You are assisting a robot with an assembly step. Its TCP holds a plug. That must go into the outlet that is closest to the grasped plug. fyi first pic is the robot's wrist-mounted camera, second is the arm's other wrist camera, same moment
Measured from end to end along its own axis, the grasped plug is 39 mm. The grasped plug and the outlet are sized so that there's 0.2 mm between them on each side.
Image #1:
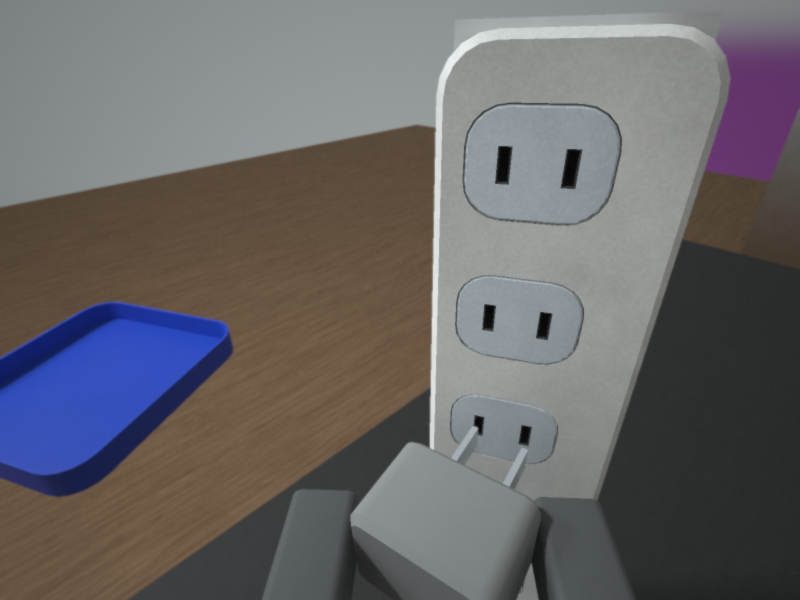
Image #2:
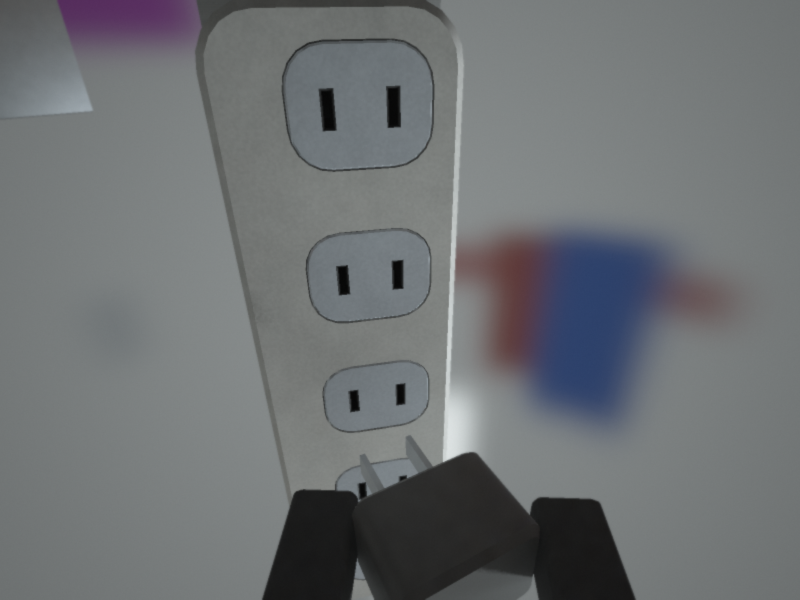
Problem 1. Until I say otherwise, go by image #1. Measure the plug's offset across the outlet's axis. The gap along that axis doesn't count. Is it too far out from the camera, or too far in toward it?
Too far in toward the camera, 7.7 mm.
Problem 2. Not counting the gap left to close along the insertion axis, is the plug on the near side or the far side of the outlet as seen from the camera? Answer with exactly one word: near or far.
near
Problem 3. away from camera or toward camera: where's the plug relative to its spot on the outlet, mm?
toward camera, 7.7 mm
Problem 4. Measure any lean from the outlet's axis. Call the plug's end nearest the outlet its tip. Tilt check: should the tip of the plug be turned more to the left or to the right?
left
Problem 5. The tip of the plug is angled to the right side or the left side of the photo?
It is angled to the right side.
